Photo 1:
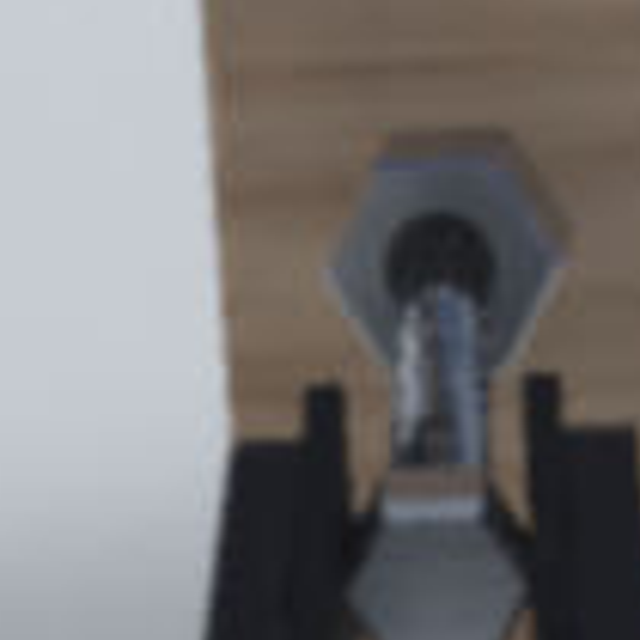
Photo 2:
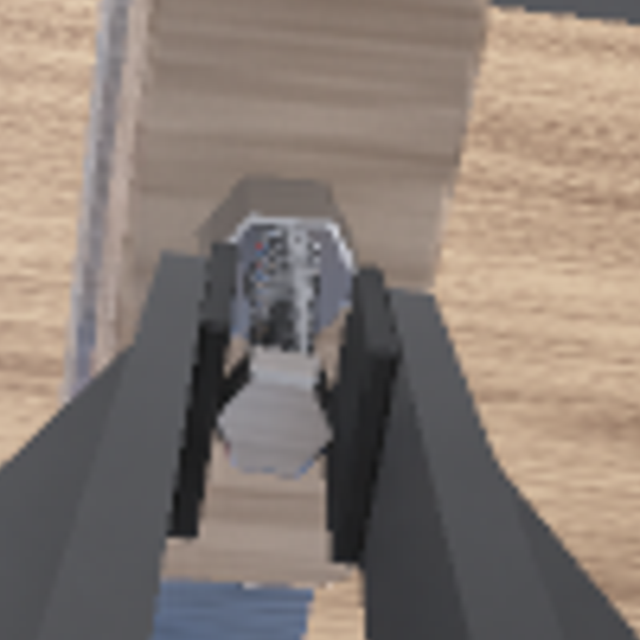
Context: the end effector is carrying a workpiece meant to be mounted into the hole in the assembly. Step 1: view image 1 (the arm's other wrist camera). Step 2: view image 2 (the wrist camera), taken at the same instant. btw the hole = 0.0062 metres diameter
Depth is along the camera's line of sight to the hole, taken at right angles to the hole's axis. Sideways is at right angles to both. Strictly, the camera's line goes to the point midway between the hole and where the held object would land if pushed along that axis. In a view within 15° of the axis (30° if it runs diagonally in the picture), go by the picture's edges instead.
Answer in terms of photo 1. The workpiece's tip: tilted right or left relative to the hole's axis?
Left
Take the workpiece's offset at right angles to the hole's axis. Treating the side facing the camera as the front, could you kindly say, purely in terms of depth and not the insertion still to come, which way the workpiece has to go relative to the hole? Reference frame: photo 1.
Toward the front
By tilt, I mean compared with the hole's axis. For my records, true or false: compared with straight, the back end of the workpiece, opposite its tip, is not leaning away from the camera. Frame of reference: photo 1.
False
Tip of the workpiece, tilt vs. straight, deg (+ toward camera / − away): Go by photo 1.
3°
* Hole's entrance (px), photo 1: (440, 269)
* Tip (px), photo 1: (443, 328)
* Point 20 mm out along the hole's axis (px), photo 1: (382, 399)
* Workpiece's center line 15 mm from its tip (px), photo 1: (440, 461)
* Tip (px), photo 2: (287, 254)
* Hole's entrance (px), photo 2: (282, 283)
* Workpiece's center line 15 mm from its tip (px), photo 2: (280, 342)
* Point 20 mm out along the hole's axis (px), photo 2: (300, 435)
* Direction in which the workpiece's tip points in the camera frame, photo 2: [0.03, -0.42, 0.91]
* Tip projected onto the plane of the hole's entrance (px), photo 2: (287, 251)
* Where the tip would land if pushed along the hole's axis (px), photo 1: (444, 325)
